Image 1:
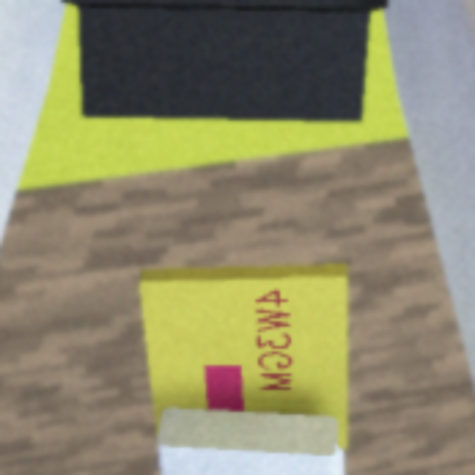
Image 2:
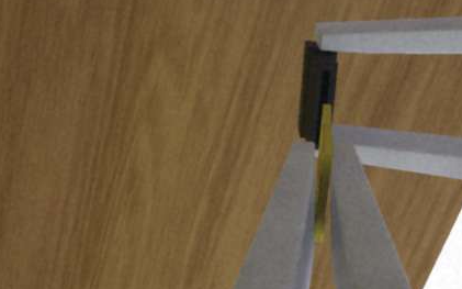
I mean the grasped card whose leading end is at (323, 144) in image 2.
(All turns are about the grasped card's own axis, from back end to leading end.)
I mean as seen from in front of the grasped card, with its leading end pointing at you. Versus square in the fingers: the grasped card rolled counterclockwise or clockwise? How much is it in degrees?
5.2 degrees counterclockwise
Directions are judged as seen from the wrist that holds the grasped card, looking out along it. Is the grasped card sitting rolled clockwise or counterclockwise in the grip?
clockwise
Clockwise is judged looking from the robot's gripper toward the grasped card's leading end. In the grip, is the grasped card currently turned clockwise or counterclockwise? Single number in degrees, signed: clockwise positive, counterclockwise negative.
5.2
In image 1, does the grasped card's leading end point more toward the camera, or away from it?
toward
